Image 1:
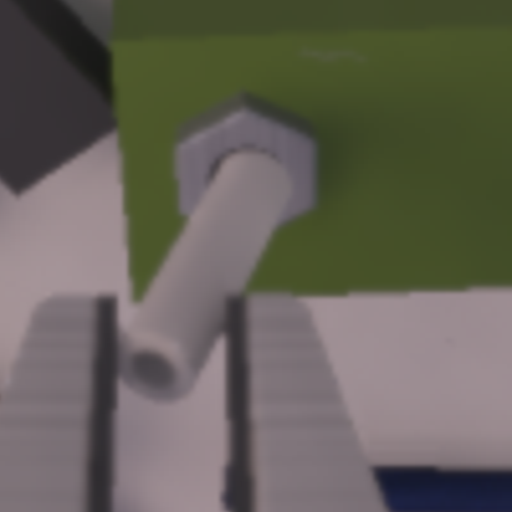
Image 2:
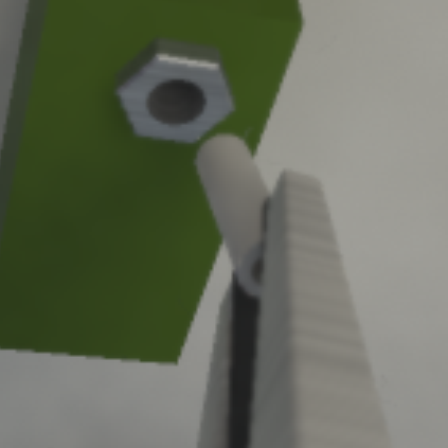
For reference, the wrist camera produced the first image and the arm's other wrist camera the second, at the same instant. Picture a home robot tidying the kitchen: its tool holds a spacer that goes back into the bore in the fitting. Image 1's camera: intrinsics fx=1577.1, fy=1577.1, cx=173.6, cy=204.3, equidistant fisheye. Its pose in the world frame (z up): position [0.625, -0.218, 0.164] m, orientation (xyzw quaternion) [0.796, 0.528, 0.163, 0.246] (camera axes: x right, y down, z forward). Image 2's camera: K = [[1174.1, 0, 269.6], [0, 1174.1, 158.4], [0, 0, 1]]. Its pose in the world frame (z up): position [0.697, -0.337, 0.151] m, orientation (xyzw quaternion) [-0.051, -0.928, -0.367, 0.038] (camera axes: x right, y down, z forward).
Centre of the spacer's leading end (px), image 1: (255, 182)
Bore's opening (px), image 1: (247, 179)
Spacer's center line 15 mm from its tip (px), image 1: (202, 279)
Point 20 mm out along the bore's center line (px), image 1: (255, 309)
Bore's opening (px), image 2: (176, 102)
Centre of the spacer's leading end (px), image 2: (223, 159)
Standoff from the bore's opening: 8.8 mm
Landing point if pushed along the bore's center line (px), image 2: (217, 112)
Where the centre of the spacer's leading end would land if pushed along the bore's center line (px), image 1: (251, 130)

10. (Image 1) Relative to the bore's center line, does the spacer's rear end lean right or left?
Left

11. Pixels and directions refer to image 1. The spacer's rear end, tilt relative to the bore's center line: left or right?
Left

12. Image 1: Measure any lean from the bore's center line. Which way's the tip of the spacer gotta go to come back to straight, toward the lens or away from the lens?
Toward

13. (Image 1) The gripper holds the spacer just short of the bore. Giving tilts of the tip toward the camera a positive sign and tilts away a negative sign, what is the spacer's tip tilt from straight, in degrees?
-2°

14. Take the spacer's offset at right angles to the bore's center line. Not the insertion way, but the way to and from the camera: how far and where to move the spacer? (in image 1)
5.4 mm farther from the camera

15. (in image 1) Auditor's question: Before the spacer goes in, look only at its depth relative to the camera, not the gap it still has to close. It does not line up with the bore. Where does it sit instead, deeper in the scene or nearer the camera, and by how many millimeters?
Nearer the camera, 5.4 mm
